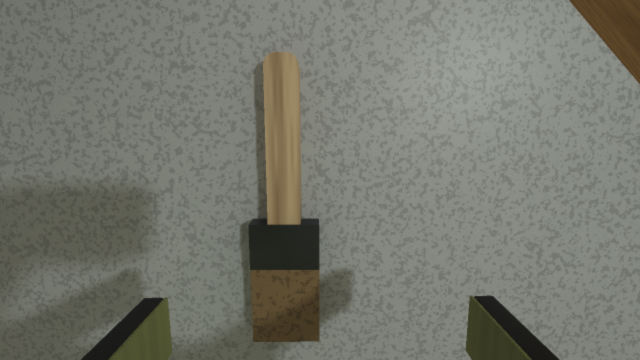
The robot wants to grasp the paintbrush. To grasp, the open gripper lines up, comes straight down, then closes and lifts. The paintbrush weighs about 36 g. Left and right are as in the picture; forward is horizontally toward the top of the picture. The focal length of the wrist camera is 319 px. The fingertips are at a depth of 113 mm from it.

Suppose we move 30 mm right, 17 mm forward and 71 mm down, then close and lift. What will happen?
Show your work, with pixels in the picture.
Open fingertips: (278, 220) and (463, 219)
Their height above the table: 6 mm
Way in: a finger hits the paintbrush at (276, 241).
Answer: A finger hits the paintbrush on the way in.

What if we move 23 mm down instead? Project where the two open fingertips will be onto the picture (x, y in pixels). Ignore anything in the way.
(195, 292) and (442, 290)

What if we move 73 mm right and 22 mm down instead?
(366, 293) and (615, 292)

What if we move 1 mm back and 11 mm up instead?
(155, 347) and (482, 345)

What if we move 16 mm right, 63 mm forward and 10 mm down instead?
(216, 144) and (512, 143)

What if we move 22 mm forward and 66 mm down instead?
(222, 214) and (414, 214)

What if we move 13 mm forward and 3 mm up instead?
(163, 293) and (473, 291)

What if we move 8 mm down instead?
(179, 312) and (457, 310)
